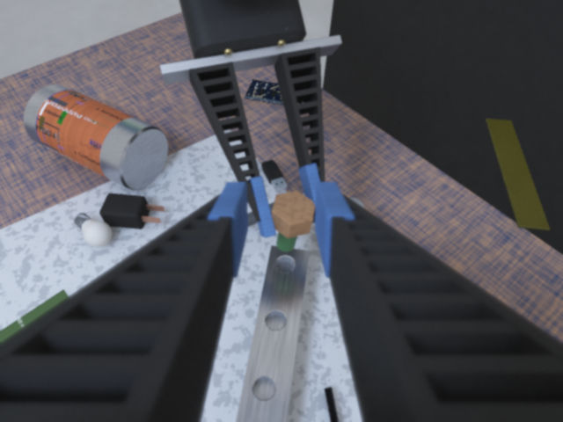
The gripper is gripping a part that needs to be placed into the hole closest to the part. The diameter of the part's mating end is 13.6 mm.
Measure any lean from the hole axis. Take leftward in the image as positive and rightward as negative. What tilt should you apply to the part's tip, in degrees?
-6°
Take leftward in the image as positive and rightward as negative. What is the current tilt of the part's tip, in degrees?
6°
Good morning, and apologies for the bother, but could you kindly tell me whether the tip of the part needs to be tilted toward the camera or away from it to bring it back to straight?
Away
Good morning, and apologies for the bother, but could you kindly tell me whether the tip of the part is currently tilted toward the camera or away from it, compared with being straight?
Toward
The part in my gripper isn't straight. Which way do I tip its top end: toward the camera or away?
Toward the camera.
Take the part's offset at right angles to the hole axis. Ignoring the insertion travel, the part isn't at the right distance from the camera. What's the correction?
Bring it closer to the camera.
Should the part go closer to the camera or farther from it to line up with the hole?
Closer
